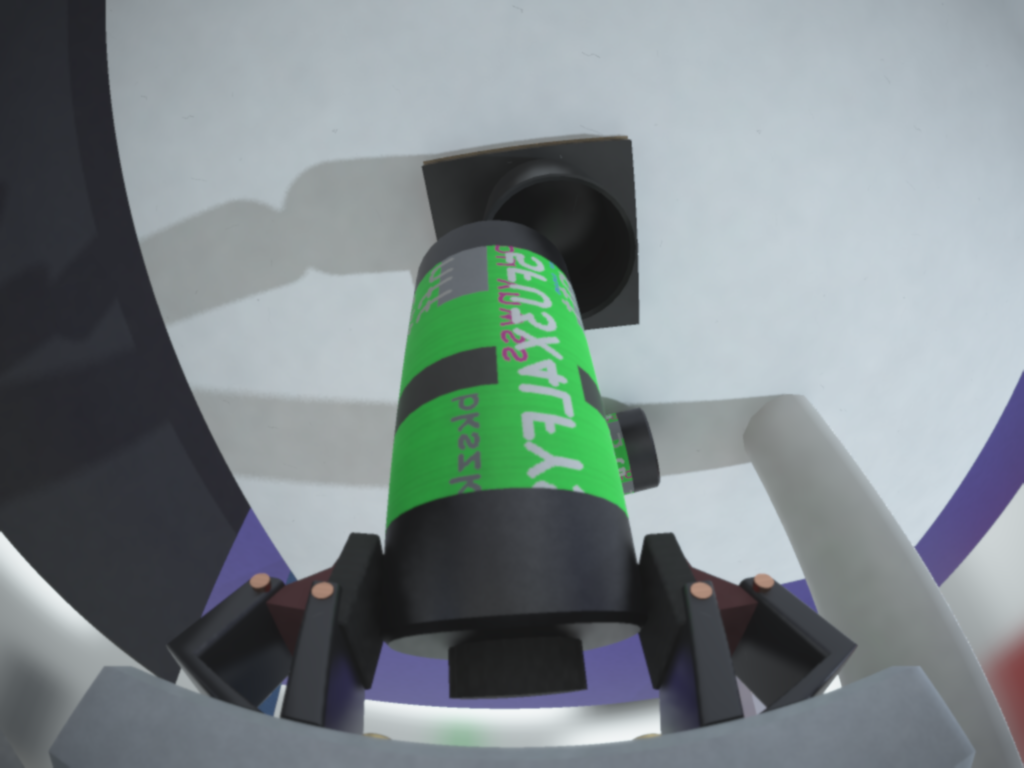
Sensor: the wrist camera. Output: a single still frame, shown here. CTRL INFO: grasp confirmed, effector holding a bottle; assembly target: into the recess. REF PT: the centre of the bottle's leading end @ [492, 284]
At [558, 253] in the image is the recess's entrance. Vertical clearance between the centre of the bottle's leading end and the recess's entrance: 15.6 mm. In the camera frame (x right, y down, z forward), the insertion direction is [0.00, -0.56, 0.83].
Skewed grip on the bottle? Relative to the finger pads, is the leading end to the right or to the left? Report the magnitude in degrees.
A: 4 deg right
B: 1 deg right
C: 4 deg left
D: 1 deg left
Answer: C
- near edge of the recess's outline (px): [553, 181]

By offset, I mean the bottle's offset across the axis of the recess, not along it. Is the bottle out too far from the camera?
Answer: Yes
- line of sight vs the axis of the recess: 18 deg
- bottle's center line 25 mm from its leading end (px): [494, 324]
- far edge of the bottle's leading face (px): [499, 336]
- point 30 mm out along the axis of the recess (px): [566, 277]
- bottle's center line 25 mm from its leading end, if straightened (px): [489, 309]

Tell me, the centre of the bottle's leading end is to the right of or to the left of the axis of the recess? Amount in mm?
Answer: 29.3 mm left

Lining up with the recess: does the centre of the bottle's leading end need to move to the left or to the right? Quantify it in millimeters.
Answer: 29.3 mm right
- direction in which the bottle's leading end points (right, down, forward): [-0.06, -0.75, 0.66]
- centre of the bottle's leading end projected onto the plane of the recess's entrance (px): [493, 272]

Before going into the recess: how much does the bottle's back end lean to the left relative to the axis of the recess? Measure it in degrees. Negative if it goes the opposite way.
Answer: -2

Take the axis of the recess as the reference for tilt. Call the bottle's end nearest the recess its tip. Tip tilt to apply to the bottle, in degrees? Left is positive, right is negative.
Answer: -2°

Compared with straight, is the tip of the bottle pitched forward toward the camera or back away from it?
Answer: The tip is pitched forward toward the camera.

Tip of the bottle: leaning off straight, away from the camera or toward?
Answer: Toward
